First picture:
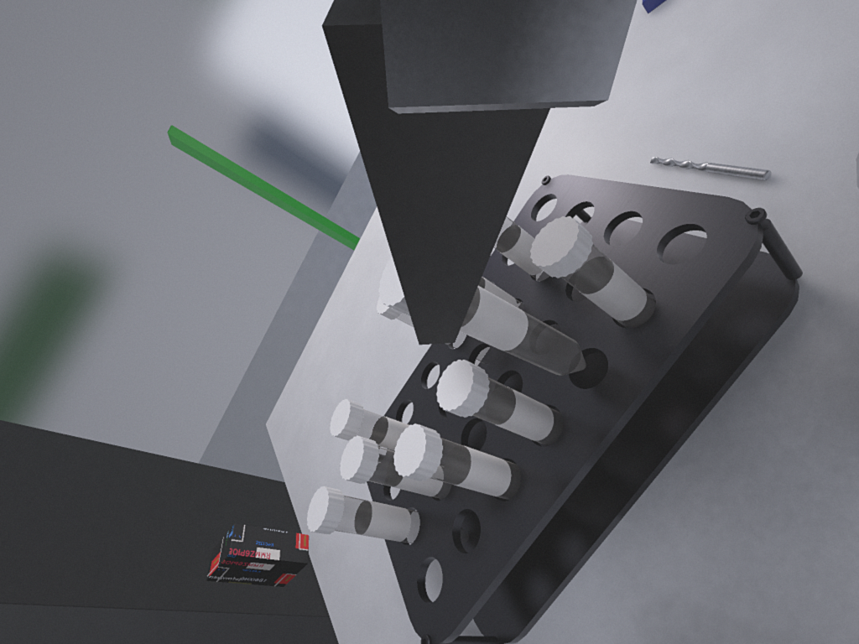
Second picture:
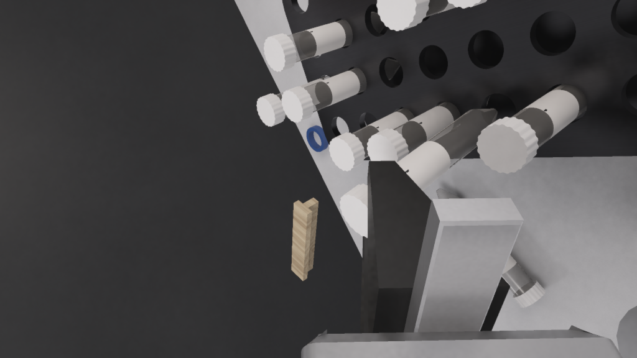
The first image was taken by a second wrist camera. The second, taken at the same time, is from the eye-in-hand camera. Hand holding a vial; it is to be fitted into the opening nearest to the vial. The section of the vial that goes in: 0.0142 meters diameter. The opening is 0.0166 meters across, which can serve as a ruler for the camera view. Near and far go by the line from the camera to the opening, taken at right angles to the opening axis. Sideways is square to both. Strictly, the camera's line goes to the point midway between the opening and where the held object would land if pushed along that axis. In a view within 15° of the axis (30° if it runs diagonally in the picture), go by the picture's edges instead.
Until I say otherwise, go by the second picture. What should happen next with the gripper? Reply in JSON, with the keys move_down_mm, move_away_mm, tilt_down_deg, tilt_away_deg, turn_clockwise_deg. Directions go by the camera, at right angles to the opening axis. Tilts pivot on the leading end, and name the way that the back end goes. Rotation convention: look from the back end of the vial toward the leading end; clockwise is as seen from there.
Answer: {"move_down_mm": 0.8, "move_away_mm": -0.1, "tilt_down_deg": -4, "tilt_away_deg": -5, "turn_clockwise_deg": 0}
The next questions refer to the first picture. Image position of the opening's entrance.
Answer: (587, 368)
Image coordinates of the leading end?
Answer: (581, 365)
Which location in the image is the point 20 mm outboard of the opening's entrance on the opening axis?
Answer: (556, 348)
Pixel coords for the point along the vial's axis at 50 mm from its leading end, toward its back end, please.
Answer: (495, 322)
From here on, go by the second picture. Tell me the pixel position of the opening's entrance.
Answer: (498, 111)
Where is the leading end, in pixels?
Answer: (493, 112)
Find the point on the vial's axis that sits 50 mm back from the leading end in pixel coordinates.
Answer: (424, 165)
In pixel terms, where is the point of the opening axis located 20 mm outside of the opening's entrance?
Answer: (473, 126)
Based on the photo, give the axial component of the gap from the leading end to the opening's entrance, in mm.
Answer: 2.9 mm
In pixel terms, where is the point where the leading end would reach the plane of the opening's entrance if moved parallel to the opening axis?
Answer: (497, 110)
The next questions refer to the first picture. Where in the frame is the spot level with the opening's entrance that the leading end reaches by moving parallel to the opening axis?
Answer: (585, 368)
